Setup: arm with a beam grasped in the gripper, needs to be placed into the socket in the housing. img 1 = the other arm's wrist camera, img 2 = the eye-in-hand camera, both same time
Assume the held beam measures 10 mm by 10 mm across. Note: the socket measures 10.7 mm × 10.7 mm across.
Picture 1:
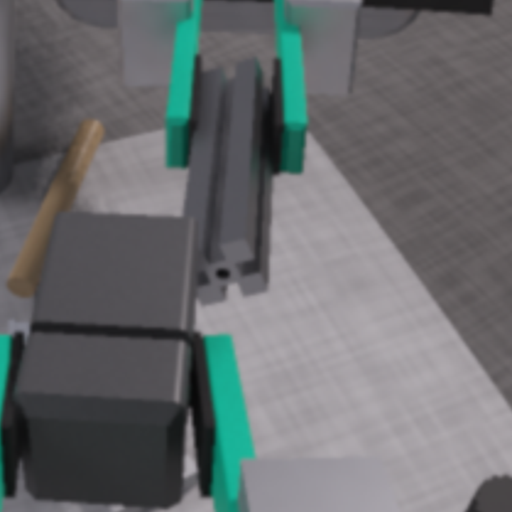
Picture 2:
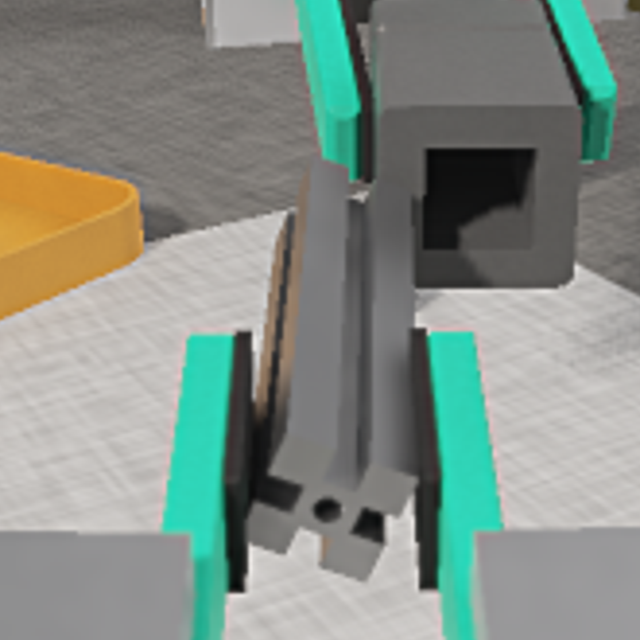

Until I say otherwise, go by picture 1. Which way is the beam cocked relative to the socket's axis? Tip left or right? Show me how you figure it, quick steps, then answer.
Tip at (222, 273)
30 mm back along its center line: (233, 148)
If it were straight, that would be at (227, 149)
The difference has a component of 5.9 px right
At about 6.24 px/mm, that's 5.9 / 6.24 = 0.9 mm
Its rear end leans asin(0.9 / 30) = 2° that way, so its tip points left
Final answer: Left
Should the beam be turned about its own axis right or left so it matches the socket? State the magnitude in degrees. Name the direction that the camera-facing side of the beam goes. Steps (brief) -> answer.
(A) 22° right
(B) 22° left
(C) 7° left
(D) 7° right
Across its tip, its midline runs from (189, 281) to (257, 265)
Matched to the socket, that would run from (187, 271) to (258, 276)
So it's rolled about 22° left
Final answer: A
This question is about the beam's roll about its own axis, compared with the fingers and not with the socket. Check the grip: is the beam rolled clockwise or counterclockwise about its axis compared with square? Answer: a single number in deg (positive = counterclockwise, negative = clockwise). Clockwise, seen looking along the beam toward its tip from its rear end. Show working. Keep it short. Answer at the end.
Across its tip, its midline runs from (189, 281) to (257, 265)
Square in the fingers, that would run from (187, 271) to (258, 276)
So it's rolled about 22° clockwise
Final answer: -22
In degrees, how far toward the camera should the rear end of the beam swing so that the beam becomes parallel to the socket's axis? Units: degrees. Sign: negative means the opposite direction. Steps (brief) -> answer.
Tip at (222, 273)
30 mm back along its center line: (233, 148)
If it were straight, that would be at (227, 149)
The difference has a component of 0.9 px toward the camera
At about 5.16 px/mm, that's 0.9 / 5.16 = 0.2 mm
Its rear end leans asin(0.2 / 30) = 0° that way
Final answer: 0
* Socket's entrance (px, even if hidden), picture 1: (127, 269)
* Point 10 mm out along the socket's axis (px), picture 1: (133, 223)
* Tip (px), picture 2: (342, 216)
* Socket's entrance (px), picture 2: (479, 199)
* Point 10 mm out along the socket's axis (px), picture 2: (488, 246)
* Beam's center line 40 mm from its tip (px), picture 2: (330, 446)
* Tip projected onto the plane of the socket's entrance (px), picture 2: (342, 211)
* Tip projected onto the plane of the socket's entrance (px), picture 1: (222, 279)
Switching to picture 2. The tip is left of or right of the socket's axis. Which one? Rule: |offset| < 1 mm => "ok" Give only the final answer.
Left
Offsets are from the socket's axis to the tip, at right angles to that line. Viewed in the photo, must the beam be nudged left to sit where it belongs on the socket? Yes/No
No
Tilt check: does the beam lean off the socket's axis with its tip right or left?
Right
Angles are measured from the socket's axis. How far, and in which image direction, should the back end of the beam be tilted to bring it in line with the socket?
2° to the right
